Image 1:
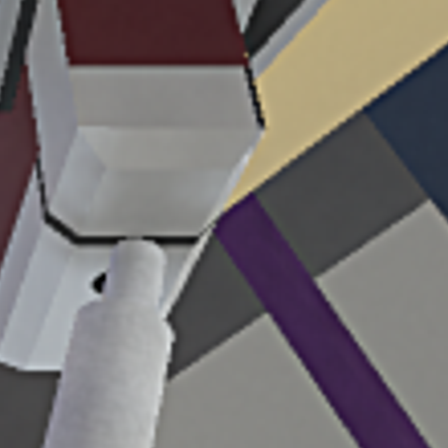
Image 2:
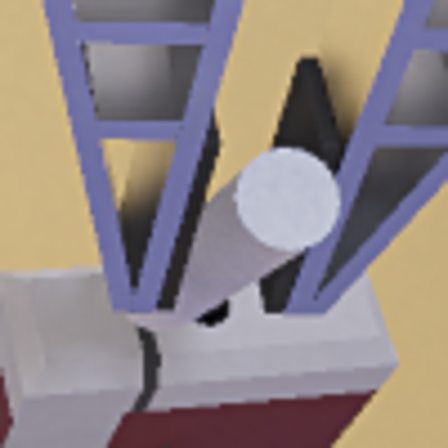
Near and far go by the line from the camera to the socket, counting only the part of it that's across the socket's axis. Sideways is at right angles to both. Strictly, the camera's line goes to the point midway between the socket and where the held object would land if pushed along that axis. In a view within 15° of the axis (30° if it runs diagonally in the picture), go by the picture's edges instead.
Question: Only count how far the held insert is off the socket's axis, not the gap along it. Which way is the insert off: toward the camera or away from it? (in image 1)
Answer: Toward the camera, 7.0 mm.
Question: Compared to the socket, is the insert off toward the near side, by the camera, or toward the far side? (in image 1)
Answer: Toward the near side, 7.0 mm.
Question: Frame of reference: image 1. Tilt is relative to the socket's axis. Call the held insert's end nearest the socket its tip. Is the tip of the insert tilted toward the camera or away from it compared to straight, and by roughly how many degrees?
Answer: Away from the camera, 13°
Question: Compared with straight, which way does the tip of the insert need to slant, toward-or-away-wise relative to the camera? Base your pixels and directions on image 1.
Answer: Toward the camera
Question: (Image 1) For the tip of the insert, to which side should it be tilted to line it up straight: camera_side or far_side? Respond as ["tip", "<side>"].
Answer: ["tip", "camera_side"]
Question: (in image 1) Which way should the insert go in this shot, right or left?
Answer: It should go left.
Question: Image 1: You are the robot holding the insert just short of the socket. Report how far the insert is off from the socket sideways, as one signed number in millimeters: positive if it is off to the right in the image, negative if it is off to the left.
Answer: +1.8 mm
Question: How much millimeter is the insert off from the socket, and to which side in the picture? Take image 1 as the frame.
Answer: 1.8 mm to the right
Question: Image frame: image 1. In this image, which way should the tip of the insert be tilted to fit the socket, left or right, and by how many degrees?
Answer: Left, 17 degrees
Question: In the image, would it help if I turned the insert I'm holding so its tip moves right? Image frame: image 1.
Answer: No
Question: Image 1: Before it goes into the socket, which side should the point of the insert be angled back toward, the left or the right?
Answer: It should be angled back toward the left.
